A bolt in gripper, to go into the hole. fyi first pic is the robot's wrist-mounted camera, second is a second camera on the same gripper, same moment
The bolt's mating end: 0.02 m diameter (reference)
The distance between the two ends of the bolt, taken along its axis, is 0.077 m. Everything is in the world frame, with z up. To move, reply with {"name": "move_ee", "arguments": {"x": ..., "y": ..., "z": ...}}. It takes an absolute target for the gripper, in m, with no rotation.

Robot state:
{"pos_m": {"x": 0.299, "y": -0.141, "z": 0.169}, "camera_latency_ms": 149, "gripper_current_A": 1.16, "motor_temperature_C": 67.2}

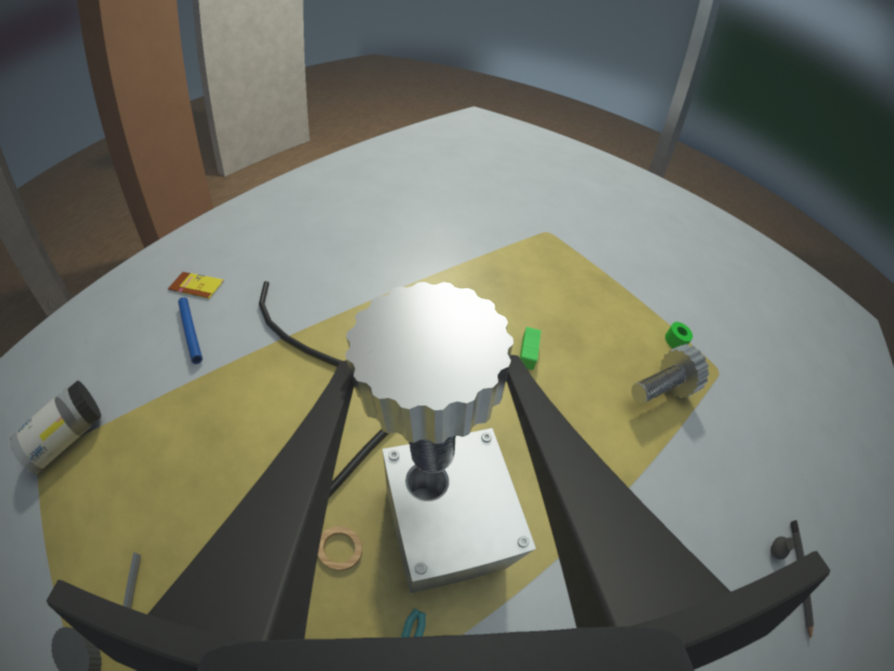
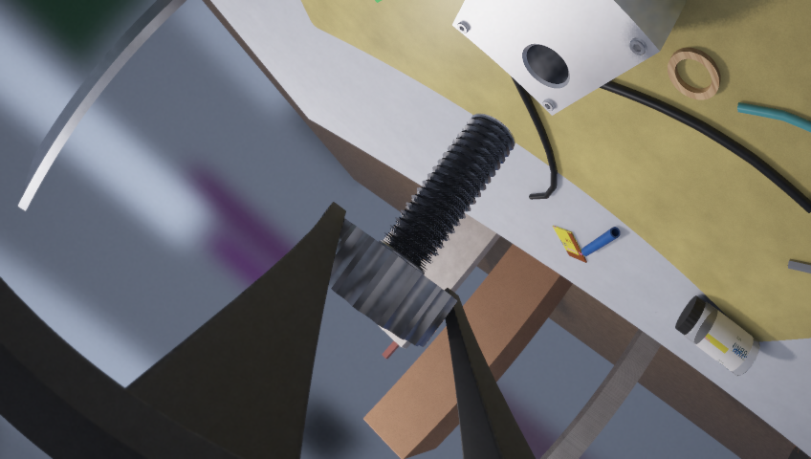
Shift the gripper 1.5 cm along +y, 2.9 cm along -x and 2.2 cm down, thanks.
{"name": "move_ee", "arguments": {"x": 0.270, "y": -0.126, "z": 0.147}}

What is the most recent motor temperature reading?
67.2 C
